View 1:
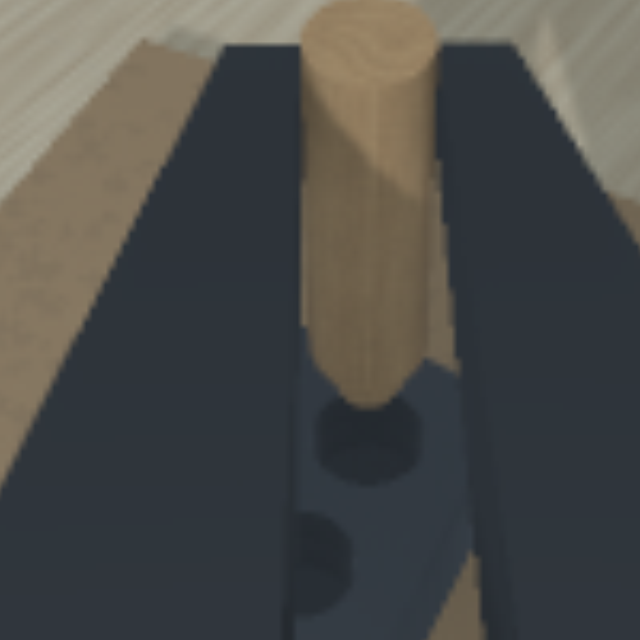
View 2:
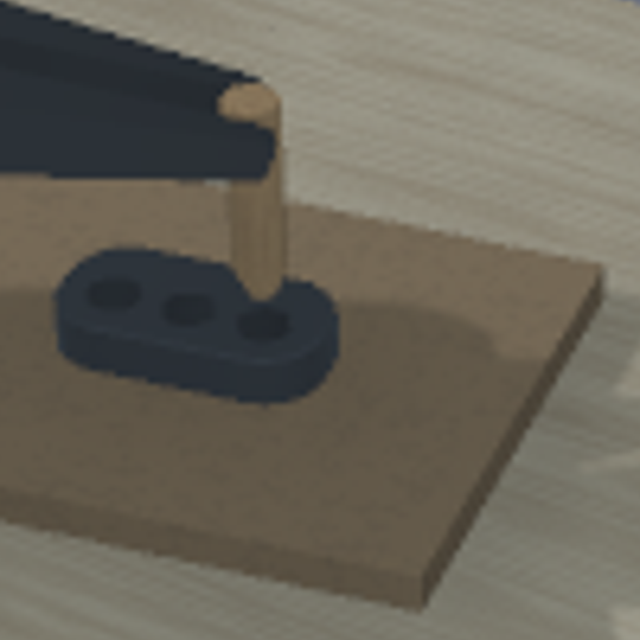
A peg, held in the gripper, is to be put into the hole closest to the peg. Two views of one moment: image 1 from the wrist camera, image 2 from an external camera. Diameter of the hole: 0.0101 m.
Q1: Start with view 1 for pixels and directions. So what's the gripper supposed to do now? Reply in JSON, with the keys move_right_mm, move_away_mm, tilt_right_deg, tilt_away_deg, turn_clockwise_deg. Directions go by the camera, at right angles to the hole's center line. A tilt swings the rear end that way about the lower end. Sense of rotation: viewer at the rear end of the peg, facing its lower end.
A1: {"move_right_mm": 0.0, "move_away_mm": 0.0, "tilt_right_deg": 0, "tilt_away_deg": 0, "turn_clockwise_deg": 0}
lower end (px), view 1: (368, 385)
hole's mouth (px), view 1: (368, 436)
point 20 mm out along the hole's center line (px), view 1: (368, 284)
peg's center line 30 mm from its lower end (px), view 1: (368, 132)
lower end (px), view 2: (262, 291)
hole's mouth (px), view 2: (263, 325)
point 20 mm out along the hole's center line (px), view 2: (258, 230)
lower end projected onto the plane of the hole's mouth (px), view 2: (263, 325)
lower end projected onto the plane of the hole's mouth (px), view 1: (368, 436)
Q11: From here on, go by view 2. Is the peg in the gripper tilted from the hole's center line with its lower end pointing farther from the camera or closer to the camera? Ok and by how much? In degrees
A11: 0°
